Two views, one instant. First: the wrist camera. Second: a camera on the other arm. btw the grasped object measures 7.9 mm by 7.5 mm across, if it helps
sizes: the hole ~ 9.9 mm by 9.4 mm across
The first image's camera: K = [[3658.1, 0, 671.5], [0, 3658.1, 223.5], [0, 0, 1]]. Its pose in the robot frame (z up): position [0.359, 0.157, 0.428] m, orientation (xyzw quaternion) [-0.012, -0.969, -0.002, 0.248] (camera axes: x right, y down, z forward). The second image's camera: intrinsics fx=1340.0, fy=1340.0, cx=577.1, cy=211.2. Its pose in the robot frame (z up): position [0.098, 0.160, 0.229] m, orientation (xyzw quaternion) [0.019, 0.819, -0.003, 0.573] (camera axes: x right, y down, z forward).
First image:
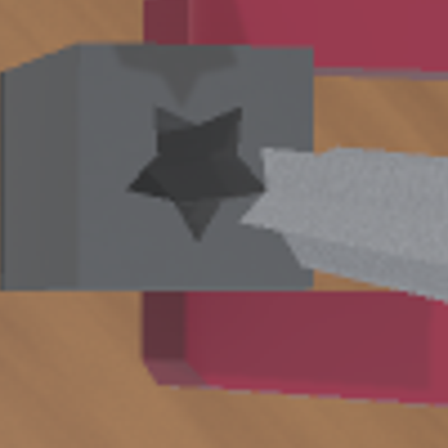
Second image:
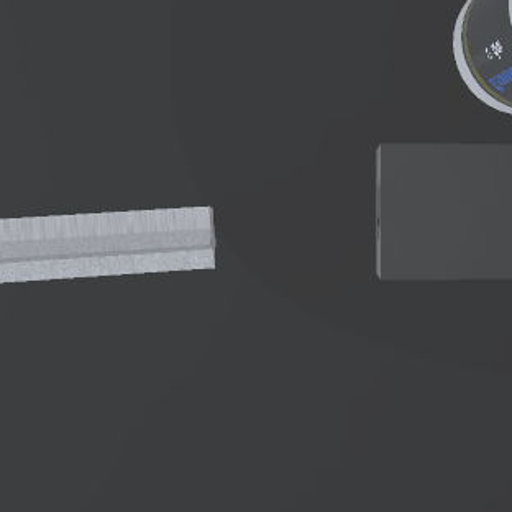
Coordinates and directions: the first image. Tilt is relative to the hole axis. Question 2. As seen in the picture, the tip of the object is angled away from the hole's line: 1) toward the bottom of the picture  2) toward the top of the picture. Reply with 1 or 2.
2
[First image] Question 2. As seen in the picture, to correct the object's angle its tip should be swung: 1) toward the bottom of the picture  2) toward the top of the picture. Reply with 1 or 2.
1
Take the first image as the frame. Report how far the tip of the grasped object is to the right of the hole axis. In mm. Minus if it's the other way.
2.4
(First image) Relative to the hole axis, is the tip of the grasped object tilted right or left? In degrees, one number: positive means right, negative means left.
0
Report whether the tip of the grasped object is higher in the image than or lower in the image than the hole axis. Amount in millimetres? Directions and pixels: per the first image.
Lower, 2.8 mm
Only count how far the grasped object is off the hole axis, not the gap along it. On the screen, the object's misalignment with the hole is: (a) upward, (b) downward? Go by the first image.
(b) downward
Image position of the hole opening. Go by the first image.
[197, 167]
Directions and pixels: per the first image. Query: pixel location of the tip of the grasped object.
[300, 200]
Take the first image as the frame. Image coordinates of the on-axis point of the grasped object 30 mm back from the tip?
[424, 221]
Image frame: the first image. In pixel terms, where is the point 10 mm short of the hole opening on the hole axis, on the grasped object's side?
[228, 161]
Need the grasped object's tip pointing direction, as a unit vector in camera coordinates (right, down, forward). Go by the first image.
[-0.32, -0.04, 0.94]
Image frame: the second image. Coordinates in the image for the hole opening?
[378, 211]
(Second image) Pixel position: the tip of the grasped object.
[212, 234]
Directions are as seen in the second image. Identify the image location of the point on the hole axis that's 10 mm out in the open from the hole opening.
[299, 211]
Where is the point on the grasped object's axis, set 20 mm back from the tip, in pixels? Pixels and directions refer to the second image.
[42, 245]
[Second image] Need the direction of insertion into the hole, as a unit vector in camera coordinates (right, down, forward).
[0.98, 0.00, 0.18]
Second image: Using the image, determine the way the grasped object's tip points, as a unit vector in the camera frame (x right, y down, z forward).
[0.98, -0.06, 0.18]
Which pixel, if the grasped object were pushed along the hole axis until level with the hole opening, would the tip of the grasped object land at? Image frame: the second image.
[379, 233]
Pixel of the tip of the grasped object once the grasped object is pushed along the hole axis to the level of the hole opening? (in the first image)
[232, 208]
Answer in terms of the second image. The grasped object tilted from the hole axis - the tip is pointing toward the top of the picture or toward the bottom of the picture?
Up
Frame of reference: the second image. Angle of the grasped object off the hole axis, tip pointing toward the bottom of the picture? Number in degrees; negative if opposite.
-4
